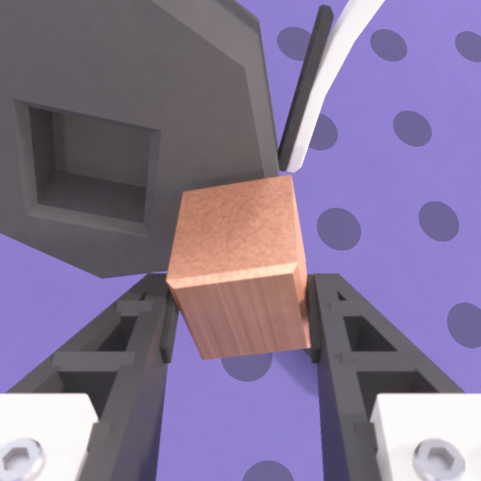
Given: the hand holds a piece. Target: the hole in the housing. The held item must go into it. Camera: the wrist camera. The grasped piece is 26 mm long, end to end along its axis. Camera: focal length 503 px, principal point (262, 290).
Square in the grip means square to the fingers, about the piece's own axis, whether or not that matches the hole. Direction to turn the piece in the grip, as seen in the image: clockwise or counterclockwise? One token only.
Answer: clockwise
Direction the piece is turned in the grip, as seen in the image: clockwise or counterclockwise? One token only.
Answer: counterclockwise
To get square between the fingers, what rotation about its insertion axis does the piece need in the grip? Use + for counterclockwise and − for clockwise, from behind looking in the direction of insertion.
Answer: -11°
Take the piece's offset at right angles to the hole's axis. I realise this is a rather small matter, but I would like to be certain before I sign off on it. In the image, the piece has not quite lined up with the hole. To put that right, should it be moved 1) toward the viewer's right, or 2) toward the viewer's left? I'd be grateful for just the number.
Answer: 2
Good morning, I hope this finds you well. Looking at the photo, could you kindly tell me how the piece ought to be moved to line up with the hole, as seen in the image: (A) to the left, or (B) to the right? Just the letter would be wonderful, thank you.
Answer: A
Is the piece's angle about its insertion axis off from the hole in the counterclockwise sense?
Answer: Yes.
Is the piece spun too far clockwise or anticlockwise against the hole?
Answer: anticlockwise
